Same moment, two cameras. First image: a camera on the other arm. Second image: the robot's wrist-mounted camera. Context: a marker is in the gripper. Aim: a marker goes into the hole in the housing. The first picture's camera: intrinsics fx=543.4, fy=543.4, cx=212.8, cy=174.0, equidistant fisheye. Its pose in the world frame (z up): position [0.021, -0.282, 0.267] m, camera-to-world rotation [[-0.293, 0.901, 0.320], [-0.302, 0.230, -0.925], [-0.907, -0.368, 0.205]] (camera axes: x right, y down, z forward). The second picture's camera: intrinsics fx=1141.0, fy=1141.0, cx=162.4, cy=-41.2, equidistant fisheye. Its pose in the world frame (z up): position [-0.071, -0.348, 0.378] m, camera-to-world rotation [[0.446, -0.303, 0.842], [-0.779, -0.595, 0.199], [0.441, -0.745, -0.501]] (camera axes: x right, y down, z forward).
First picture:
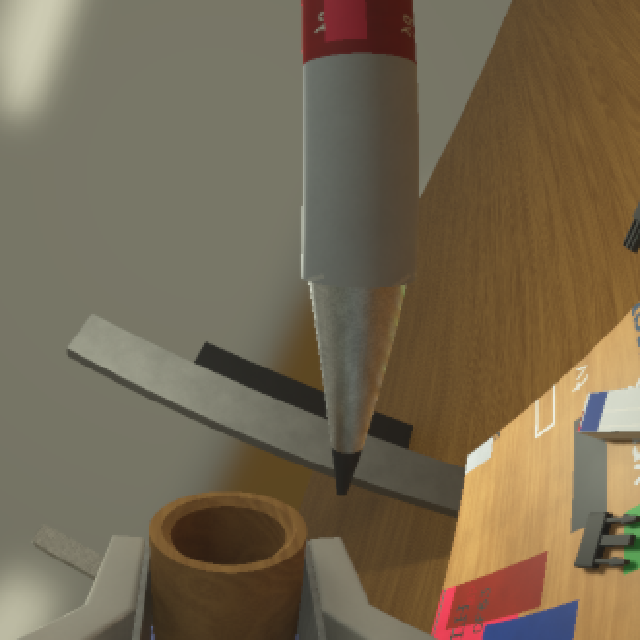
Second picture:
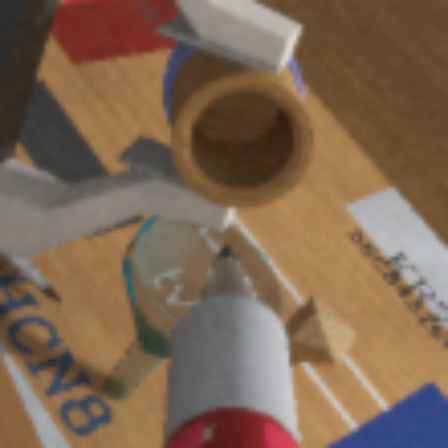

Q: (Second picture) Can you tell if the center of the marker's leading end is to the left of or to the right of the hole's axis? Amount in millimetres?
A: left, 6.1 mm

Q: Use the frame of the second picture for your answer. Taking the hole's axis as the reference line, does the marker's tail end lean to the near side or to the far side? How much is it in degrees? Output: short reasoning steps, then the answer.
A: If it were straight, the marker would be seen about 25° from end-on
It's seen about 24° from end-on
Its tail end leans 25 - 24 = 1° to the near side, so its leading end points to the far side
So: near side, 1°

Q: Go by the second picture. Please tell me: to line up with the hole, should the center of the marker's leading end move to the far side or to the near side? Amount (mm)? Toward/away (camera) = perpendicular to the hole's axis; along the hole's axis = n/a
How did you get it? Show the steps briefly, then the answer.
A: The second picture: leading end at (225, 249), hole at (243, 143)
The first picture: leading end at (341, 493), hole at (228, 527)
Let g be the gap along the axis, d the offset away from the second picture's camera, and s the offset to the right in the second picture
s ≈ -6.1 mm
In the second picture it looks 18.0 mm out along the axis: 0.33 g + 0.94 d + 0.04 s = 18.0
In the first picture it looks 5.5 mm out along the axis: 0.84 g + 0.27 d + 0.48 s = 5.5
Solving: g = 4.3 mm, d = 17.9 mm
So: near side, 17.9 mm
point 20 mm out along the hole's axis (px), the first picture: (231, 418)
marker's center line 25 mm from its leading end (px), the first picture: (354, 354)
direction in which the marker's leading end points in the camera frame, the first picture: [-0.01, 1.00, -0.03]
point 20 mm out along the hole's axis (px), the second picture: (251, 183)
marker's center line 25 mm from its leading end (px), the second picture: (227, 311)
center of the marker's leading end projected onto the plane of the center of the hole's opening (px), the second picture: (224, 239)
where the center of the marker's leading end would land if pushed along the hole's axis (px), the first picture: (339, 514)
